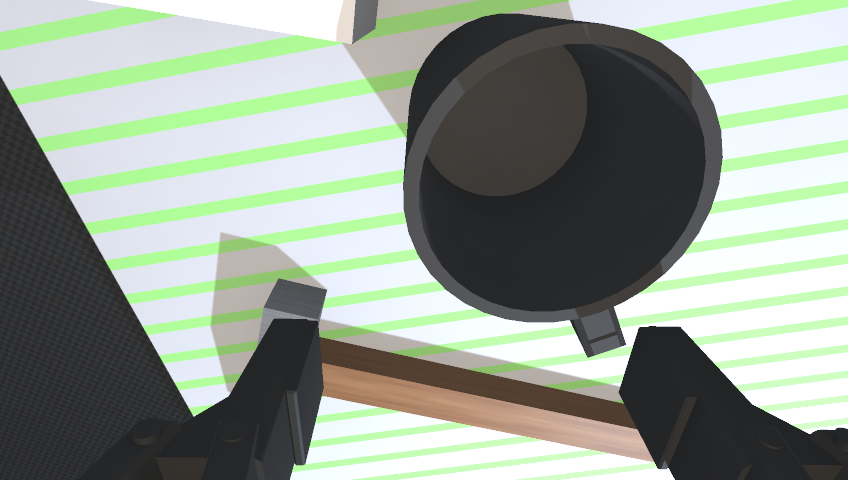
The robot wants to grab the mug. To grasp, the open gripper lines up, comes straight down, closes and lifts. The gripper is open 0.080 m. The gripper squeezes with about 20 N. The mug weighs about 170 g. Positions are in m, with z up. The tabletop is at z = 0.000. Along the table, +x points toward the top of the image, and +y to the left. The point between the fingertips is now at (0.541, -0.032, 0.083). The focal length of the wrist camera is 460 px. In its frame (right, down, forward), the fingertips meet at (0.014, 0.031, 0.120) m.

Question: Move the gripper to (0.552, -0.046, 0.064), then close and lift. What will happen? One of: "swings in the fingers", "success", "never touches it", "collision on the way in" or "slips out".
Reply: success

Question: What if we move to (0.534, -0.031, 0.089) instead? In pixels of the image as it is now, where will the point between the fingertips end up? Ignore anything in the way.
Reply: (471, 394)

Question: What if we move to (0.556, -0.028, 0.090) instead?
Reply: (467, 326)
